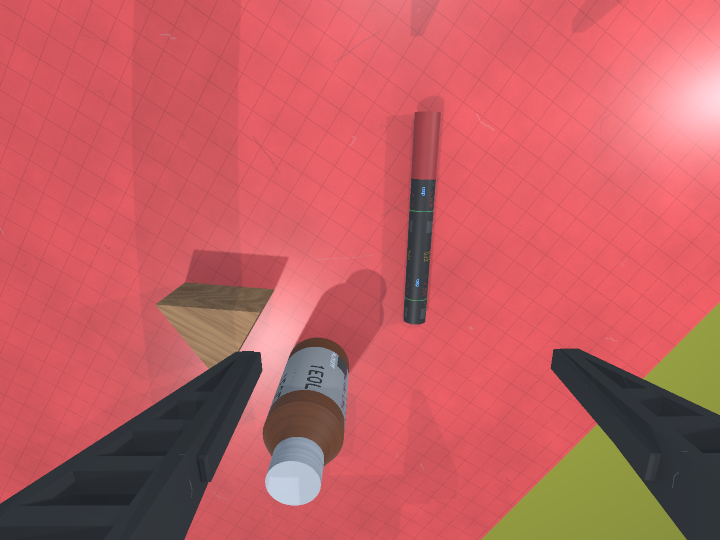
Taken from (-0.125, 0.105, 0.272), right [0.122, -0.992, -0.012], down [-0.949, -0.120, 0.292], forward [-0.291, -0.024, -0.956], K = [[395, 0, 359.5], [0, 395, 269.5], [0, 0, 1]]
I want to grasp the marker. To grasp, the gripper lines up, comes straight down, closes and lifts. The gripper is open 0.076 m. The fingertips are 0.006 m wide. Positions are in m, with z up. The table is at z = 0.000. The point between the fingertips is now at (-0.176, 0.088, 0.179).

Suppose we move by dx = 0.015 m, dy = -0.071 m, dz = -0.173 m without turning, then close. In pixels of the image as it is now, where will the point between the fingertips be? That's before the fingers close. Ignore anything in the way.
(488, 221)

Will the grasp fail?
Yes.

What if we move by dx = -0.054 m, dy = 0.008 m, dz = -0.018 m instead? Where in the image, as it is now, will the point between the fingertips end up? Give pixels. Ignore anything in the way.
(353, 466)

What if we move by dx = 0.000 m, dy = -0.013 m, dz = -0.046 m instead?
(428, 301)

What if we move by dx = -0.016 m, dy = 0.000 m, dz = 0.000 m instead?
(396, 409)

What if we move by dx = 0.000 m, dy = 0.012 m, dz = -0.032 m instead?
(362, 307)

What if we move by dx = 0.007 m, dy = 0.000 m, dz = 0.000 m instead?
(409, 337)

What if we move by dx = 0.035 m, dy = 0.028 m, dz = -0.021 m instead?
(322, 201)

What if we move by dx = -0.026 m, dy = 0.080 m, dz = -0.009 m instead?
(122, 389)
